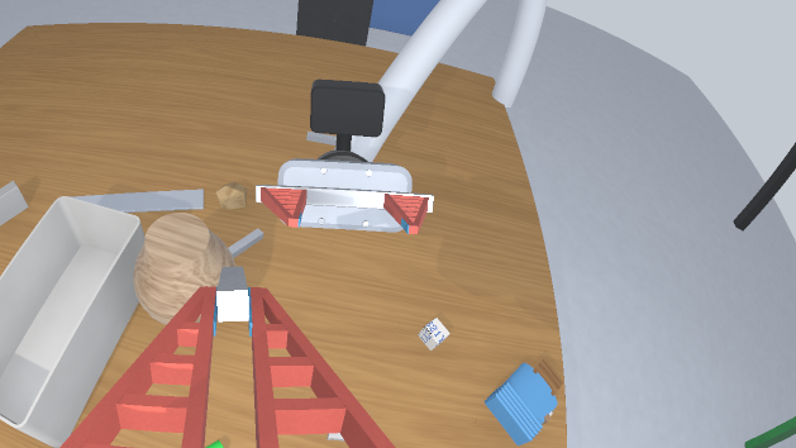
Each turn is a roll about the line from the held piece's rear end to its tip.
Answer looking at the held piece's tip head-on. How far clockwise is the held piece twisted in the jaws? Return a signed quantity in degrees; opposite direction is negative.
3
